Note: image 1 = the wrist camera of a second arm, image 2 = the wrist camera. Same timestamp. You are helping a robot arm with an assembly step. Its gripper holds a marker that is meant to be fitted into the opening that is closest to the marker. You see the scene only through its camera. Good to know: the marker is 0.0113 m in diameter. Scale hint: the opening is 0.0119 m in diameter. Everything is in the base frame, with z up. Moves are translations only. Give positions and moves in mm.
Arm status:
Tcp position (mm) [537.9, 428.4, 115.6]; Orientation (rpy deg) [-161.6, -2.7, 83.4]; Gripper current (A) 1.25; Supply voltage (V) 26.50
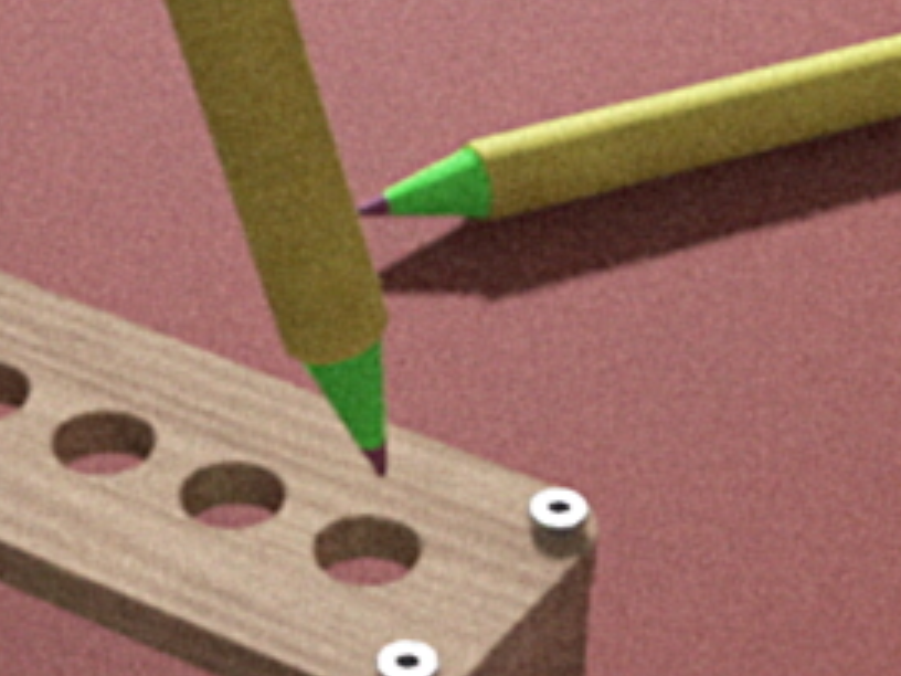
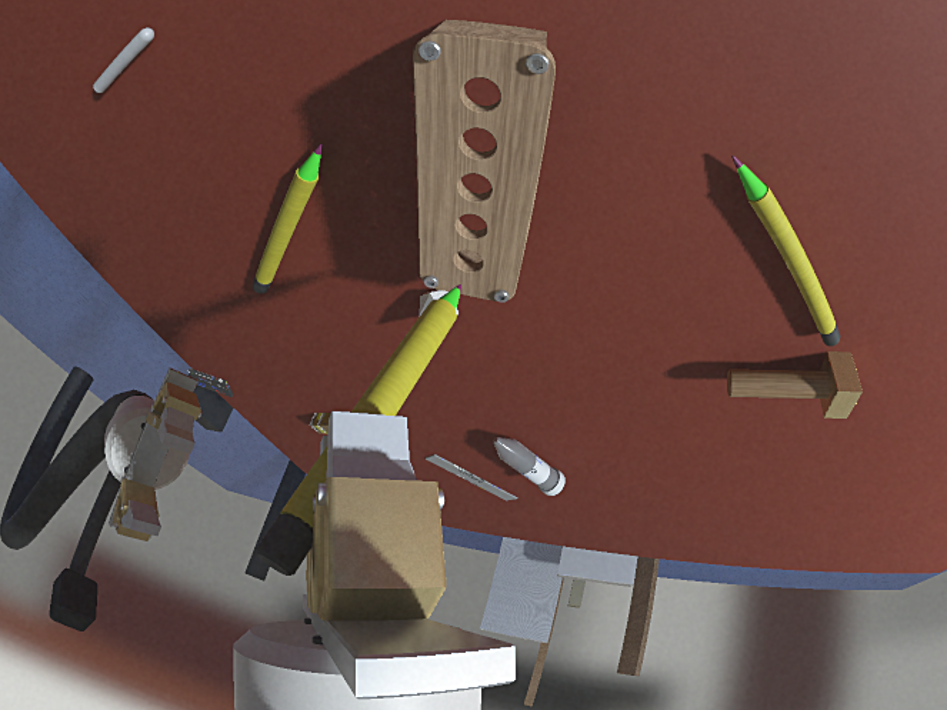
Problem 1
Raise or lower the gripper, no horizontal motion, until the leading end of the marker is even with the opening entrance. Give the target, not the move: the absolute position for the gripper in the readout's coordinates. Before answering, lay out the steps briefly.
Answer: Now at [537.9, 428.4, 115.6]
Move by [0.0, 0.0, -11.9]
x: 537.9 + 0.0 = 537.9
y: 428.4 + 0.0 = 428.4
z: 115.6 - 11.9 = 103.7
Final answer: [537.9, 428.4, 103.7]
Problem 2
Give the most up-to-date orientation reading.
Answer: [-161.6, -2.7, 83.4]
